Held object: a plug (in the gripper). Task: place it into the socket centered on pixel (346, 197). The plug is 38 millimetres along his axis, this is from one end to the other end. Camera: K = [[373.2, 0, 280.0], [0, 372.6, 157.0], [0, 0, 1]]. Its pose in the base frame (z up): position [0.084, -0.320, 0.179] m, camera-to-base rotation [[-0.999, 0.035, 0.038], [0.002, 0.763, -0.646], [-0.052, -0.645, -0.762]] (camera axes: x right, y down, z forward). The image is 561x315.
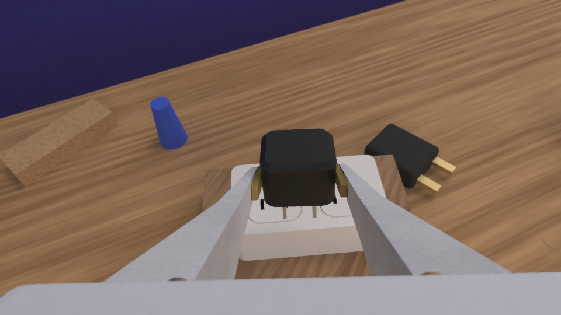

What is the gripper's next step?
Swing the plug's back end 8° toward the camera, pivoting on its lower end. Turn it 4° counterclockwise, as seen from its back end. Move the plug 21.7 mm right and 30.5 mm away from the camera. Then slide it straight in.

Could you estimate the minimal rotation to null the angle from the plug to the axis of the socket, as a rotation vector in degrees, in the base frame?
[-8, 0, 0]

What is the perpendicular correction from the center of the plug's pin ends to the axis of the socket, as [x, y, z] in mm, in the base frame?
[-25.7, -27.1, 0.0]

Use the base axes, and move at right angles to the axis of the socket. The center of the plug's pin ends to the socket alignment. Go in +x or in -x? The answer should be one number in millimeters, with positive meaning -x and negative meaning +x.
25.7

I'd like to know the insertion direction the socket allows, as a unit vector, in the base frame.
[0.00, 0.00, -1.00]

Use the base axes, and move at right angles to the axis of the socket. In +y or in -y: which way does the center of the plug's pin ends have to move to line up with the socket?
-y
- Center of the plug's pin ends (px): (299, 213)
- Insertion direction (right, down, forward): [0.05, 0.65, 0.76]
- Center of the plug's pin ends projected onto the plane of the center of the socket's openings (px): (300, 244)
